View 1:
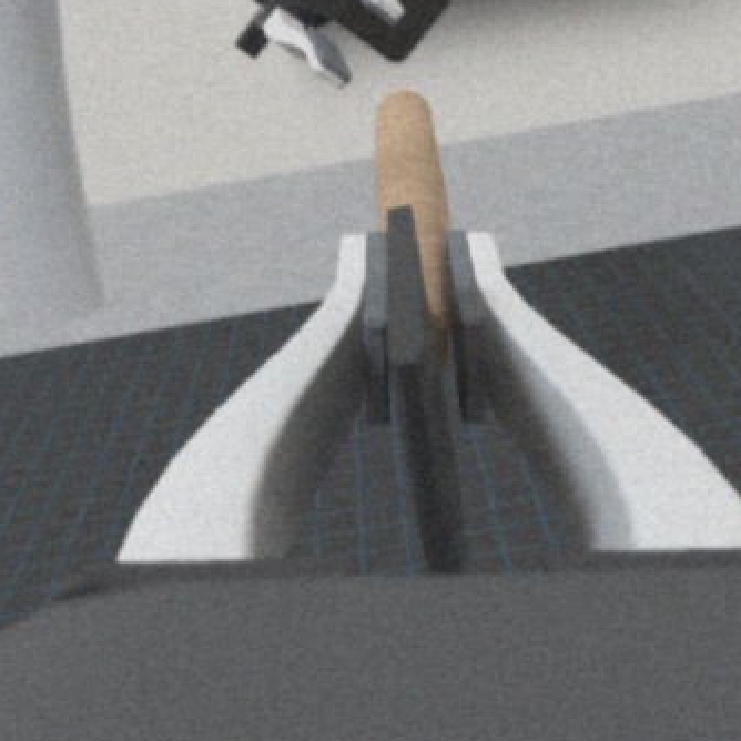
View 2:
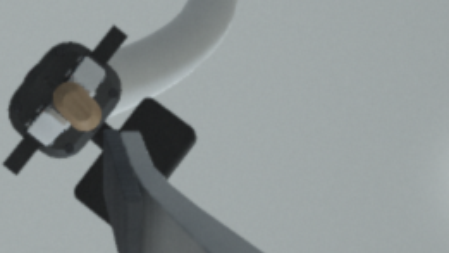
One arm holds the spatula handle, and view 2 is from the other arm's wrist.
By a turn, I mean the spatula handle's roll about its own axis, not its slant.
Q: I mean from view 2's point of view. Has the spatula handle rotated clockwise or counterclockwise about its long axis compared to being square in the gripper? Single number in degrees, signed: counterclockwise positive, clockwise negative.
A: -8
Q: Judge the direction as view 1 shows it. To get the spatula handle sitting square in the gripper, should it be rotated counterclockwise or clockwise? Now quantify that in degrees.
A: clockwise, 8°
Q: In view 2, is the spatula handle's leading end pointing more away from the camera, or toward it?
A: toward
